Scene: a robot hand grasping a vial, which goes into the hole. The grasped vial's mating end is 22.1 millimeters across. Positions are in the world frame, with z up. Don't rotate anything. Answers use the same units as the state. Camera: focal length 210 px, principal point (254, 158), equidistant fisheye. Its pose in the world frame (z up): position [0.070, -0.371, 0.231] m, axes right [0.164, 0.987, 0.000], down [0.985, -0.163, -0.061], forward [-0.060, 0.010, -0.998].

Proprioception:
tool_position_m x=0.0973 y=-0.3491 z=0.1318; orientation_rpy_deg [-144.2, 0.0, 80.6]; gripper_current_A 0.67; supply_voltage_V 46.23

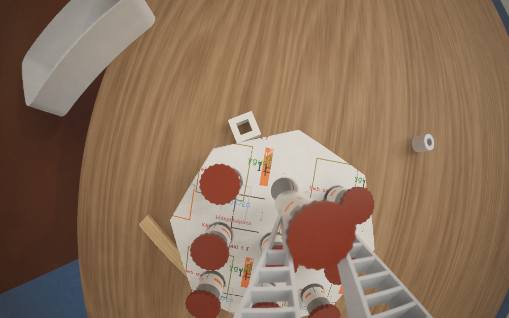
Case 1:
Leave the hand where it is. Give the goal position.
x=0.0973 y=-0.3491 z=0.1318

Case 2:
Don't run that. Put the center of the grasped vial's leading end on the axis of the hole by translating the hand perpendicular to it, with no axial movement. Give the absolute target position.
x=0.0896 y=-0.3475 z=0.1318

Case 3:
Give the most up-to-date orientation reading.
[-144.2, 0.0, 80.6]
